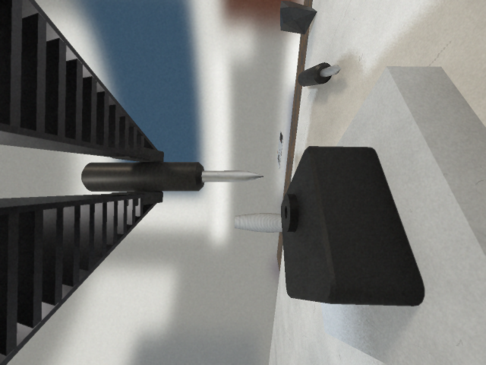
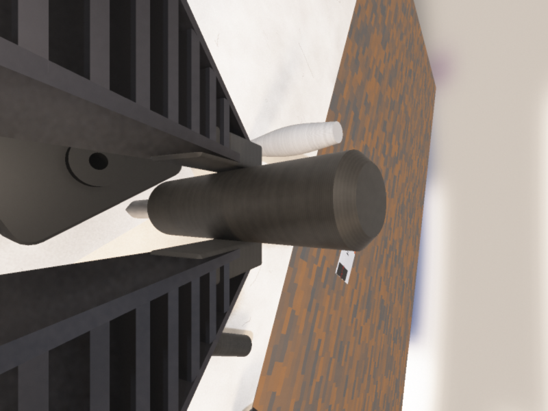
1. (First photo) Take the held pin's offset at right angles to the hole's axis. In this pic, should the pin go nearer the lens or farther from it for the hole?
Nearer
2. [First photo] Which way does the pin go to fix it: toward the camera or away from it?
Toward the camera, 4.0 mm.
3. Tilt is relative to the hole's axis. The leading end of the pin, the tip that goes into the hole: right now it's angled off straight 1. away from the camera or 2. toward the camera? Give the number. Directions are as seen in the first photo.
1
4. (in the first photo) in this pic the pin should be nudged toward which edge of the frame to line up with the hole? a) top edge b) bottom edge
b
